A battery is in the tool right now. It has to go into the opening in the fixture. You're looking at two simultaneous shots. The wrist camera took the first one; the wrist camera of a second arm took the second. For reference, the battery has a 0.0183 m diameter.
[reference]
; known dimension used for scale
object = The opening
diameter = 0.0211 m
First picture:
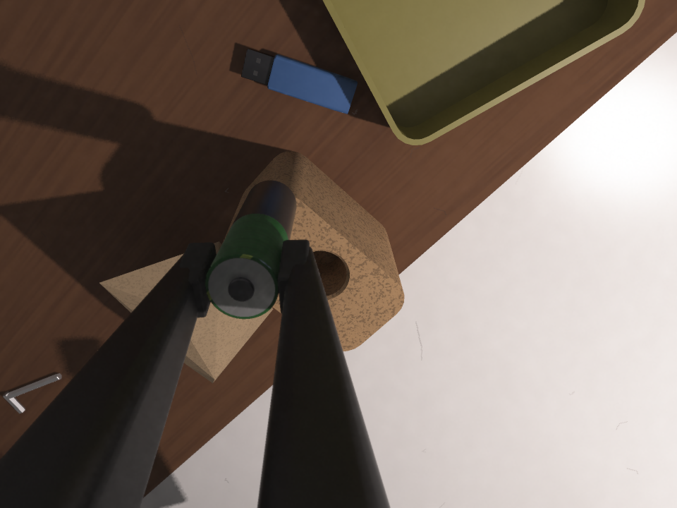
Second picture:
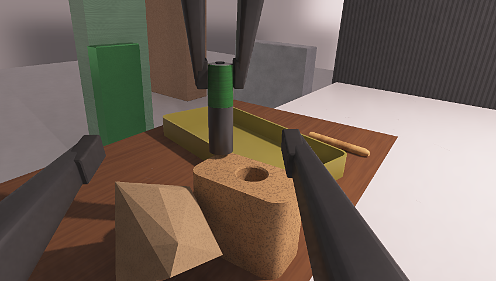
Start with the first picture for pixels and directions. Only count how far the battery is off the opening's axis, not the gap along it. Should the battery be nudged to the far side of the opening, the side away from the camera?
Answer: Yes
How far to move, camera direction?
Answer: 29.3 mm away from the camera.
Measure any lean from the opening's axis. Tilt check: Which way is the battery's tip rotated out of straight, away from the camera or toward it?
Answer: The tip is rotated 2° away from the camera.
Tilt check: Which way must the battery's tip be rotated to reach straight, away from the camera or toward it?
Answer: The tip must be rotated 2° toward the camera.
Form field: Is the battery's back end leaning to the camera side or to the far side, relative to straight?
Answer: The back end leans 2° to the camera side.
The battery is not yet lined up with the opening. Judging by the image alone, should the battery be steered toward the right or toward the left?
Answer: Toward the right
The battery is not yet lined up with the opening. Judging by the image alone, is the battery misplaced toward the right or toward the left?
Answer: Toward the left
